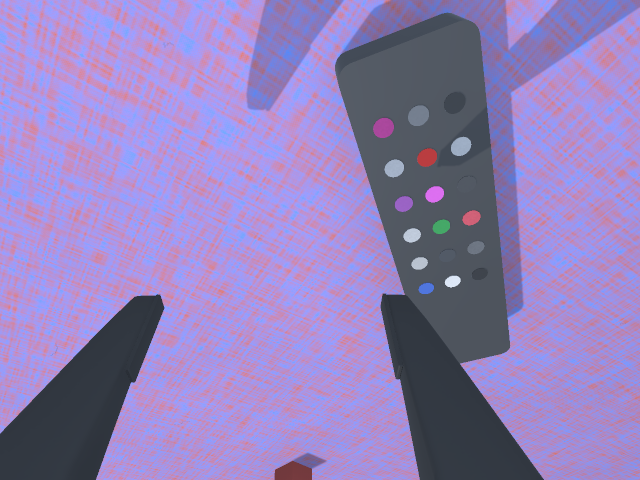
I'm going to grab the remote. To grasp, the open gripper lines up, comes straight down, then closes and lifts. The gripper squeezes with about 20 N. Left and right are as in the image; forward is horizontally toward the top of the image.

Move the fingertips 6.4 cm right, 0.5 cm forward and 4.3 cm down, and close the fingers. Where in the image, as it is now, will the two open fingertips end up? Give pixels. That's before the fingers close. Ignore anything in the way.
(354, 211) and (524, 212)

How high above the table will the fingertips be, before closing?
1.5 cm

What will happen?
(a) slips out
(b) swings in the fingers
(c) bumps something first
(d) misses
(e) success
e

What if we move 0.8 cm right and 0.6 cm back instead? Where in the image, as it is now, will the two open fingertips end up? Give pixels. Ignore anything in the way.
(191, 313) and (403, 311)

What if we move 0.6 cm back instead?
(167, 314) and (379, 313)

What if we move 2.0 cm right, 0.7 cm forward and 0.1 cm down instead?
(225, 280) and (447, 279)
